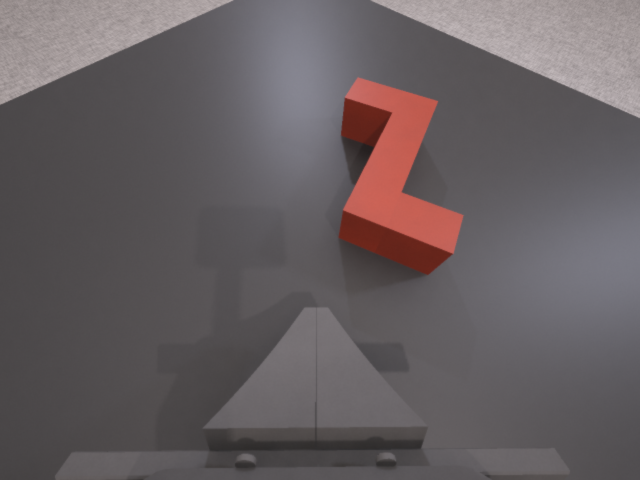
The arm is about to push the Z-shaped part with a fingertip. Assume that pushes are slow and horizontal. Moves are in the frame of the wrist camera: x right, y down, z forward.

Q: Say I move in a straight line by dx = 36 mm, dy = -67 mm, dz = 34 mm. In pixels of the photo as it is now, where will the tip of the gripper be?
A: (377, 188)

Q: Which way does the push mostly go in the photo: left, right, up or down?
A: up

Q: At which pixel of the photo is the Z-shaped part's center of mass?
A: (389, 167)

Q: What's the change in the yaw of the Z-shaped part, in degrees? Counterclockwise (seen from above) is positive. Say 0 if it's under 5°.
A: 0

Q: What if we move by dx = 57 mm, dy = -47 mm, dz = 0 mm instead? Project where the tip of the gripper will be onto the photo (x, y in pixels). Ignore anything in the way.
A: (436, 217)

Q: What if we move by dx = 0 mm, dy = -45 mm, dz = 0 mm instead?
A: (316, 220)

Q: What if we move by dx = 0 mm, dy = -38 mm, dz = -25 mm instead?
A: (315, 235)

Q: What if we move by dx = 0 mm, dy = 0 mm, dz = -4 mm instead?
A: (316, 317)
